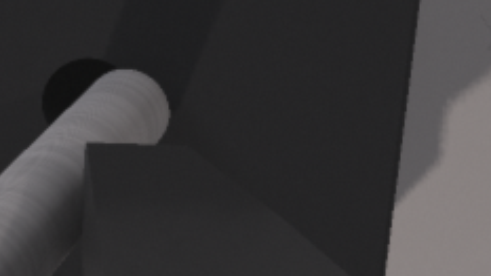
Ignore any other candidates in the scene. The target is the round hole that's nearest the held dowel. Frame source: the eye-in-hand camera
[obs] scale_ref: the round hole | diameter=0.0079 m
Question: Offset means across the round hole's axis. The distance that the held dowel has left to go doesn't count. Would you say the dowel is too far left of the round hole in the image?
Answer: No
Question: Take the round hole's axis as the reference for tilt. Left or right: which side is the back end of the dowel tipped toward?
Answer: Left
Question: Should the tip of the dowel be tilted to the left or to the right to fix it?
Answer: The tip should be tilted to the left.
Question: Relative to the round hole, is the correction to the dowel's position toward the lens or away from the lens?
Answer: Toward the lens
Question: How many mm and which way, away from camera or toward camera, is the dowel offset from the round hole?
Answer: 0.8 mm away from the camera.
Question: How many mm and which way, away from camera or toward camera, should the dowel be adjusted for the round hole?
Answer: 0.8 mm toward the camera.
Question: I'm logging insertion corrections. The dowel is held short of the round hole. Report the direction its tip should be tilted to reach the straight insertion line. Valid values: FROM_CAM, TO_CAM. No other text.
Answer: TO_CAM
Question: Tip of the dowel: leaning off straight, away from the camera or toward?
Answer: Away
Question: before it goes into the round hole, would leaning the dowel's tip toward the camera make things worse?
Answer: no
